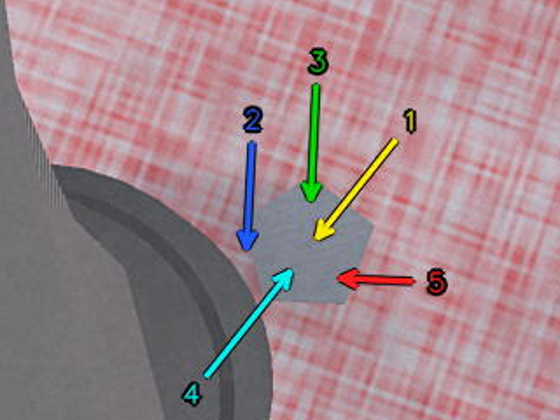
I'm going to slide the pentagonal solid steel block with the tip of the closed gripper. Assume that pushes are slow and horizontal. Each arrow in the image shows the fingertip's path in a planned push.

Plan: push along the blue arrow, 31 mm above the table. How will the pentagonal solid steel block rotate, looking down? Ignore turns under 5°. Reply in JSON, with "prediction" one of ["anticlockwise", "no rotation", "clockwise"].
{"prediction": "anticlockwise"}

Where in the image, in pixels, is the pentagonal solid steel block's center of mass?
(308, 248)

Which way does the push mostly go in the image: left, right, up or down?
down
